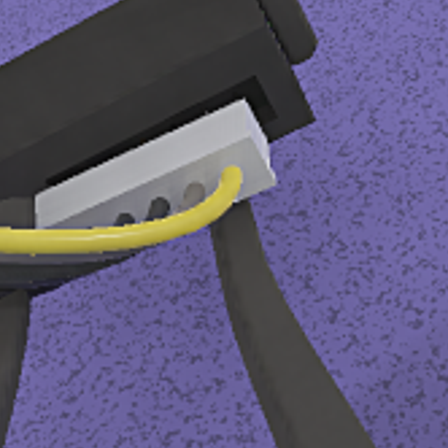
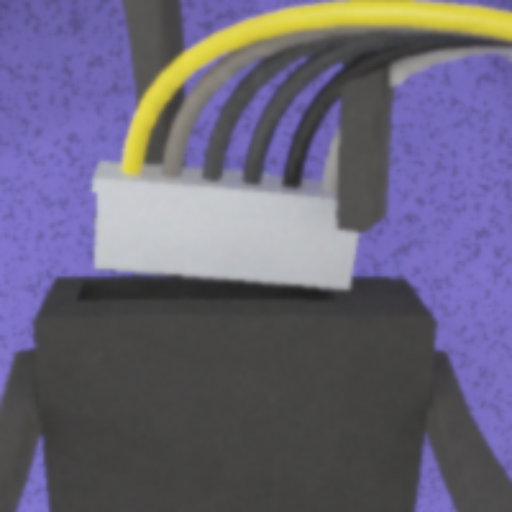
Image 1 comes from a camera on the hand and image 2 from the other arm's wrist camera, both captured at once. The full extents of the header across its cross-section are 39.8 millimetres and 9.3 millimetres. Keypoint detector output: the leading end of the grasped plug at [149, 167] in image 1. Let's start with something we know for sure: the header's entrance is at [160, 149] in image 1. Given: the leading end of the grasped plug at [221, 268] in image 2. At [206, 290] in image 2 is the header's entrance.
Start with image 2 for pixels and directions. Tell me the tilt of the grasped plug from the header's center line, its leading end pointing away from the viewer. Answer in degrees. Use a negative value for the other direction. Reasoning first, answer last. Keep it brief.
If it were straight, the grasped plug would be seen about 74° from end-on
It's seen about 67° from end-on
Its back end leans 74 - 67 = 7° toward the viewer, so its leading end points away from the viewer
=> 7
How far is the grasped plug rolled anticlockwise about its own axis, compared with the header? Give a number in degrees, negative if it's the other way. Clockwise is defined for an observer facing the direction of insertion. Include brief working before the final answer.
Across its leading end, its midline runs from [97, 259] to [344, 279]
Matched to the header, that would run from [97, 258] to [344, 280]
So it's rolled about 1° anticlockwise
=> 1
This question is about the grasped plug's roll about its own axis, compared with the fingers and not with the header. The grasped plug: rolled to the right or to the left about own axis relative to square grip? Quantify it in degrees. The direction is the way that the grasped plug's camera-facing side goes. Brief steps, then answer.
Across its leading end, its midline runs from [97, 259] to [344, 279]
Square in the fingers, that would run from [117, 238] to [337, 303]
So it's rolled about 29° to the right
=> 29° right
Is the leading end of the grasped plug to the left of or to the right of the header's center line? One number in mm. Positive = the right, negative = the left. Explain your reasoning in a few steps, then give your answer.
Leading end at [221, 268], header at [206, 290]
Gap along the axis ≈ 3.5 mm
Pushed straight in, it lands at [221, 290]
Its miss has a component of 15.7 px to the right
Scale that way ≈ 6.37 px/mm
Offset = 15.7 / 6.37 = 2.5 mm
=> 2.5
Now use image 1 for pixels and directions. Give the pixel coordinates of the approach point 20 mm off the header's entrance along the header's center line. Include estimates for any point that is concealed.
[170, 217]
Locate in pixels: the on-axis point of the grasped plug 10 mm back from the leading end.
[145, 198]
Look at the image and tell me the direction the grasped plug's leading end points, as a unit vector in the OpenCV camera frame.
[0.10, -0.53, 0.84]
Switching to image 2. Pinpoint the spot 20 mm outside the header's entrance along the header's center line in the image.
[206, 164]
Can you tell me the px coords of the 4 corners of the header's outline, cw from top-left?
[83, 282], [328, 282], [336, 300], [76, 300]
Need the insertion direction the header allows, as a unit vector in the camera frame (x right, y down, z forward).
[0.00, 0.91, 0.41]
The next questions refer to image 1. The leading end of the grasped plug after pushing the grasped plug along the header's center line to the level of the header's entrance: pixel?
[147, 156]
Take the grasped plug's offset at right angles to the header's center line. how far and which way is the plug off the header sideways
2.2 mm left
